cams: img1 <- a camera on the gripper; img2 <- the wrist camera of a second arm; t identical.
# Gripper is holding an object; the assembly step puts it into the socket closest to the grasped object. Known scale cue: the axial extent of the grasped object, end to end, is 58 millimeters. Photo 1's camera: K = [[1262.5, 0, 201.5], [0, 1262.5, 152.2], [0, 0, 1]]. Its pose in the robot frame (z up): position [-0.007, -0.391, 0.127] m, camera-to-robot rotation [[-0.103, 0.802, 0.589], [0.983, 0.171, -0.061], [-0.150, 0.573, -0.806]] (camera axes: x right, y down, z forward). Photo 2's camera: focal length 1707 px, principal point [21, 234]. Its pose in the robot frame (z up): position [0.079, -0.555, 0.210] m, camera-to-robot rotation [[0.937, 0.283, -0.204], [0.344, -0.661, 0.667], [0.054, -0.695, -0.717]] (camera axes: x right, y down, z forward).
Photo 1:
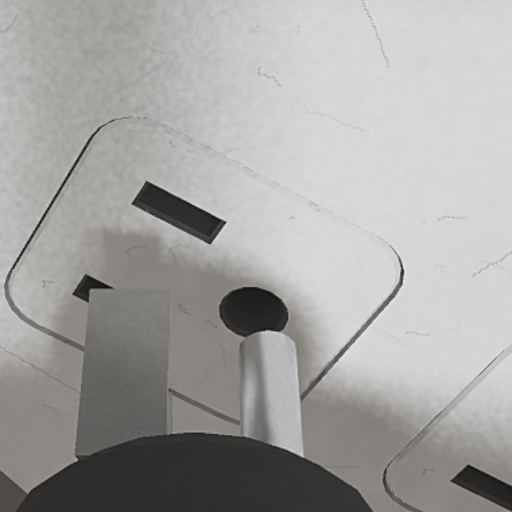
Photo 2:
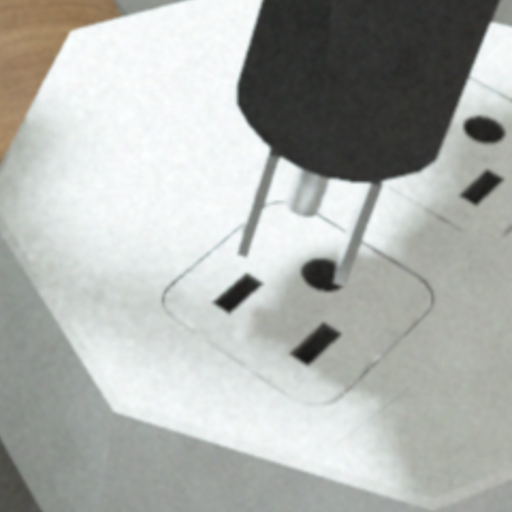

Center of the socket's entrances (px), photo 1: [196, 284]
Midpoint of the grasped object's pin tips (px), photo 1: [195, 345]
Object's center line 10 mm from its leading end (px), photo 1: [195, 445]
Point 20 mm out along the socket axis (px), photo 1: [157, 455]
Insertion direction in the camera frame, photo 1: [0.15, -0.57, 0.81]
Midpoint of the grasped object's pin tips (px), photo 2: [296, 234]
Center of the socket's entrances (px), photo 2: [299, 297]
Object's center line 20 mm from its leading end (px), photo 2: [340, 109]
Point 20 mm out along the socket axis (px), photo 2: [326, 190]
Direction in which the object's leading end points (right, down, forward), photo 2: [-0.17, 0.77, 0.62]
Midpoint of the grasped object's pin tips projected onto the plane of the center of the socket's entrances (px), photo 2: [284, 286]
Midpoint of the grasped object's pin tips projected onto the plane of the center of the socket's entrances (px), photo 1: [212, 267]
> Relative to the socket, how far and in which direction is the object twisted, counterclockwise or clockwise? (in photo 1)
It's twisted 28° counterclockwise.
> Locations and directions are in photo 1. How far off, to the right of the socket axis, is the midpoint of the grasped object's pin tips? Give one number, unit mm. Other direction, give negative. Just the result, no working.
+1
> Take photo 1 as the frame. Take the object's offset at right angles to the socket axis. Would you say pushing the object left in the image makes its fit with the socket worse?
No
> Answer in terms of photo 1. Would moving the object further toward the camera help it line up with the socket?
No
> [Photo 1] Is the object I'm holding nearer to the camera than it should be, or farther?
It's nearer than it should be.
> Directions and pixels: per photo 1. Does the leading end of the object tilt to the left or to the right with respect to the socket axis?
Left
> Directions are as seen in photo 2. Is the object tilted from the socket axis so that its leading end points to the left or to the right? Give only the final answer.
Left
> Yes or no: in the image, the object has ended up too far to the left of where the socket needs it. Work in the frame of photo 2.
Yes
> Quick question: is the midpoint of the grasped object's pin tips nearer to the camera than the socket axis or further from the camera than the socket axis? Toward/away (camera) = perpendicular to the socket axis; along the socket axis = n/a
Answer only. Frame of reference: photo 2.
Further
